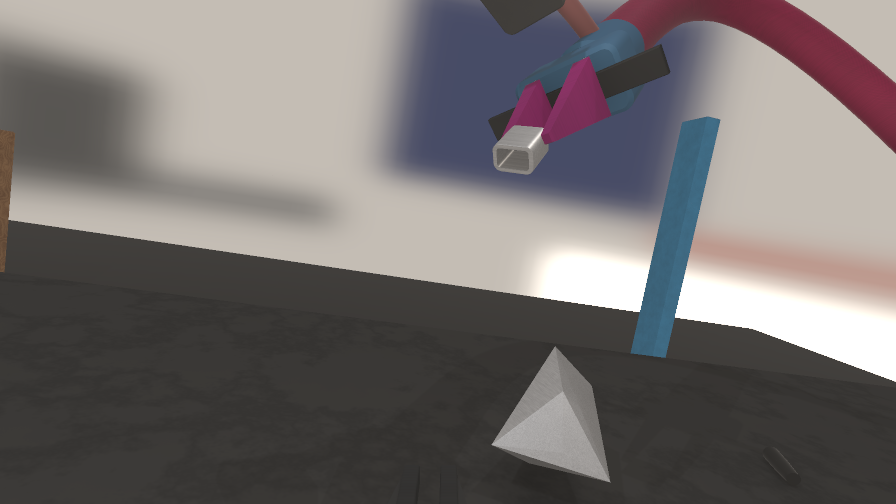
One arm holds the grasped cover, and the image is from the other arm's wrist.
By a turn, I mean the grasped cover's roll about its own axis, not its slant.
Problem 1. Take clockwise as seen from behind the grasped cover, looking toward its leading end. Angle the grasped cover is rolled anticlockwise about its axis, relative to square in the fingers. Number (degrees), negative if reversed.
25
